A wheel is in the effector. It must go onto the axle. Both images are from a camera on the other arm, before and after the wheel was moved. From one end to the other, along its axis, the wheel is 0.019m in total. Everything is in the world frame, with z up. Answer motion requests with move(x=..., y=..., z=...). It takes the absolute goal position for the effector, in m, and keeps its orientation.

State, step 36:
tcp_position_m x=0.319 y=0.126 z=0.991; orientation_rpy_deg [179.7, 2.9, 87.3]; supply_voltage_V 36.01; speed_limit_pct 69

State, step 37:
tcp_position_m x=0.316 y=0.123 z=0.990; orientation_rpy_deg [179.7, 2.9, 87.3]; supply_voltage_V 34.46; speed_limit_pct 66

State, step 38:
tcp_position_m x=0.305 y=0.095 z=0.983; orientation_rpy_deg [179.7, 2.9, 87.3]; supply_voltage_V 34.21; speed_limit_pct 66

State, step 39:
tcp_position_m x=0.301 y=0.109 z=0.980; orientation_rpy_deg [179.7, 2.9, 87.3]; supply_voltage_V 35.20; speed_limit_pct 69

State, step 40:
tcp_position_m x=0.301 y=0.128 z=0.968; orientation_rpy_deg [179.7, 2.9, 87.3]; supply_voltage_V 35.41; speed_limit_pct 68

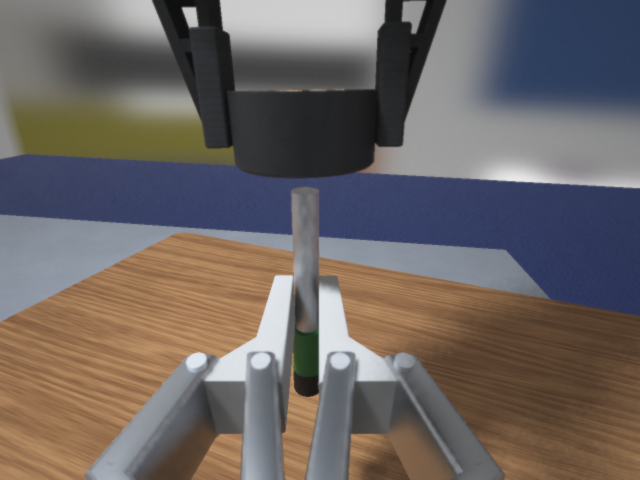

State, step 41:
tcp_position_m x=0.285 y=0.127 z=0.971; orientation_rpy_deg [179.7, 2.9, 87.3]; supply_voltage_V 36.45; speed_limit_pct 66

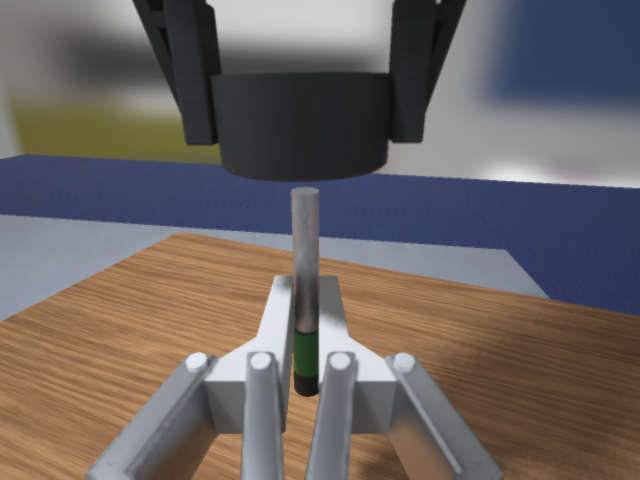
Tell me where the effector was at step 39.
x=0.301 y=0.109 z=0.980
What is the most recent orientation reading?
[179.7, 2.9, 87.3]
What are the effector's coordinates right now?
x=0.285 y=0.127 z=0.971
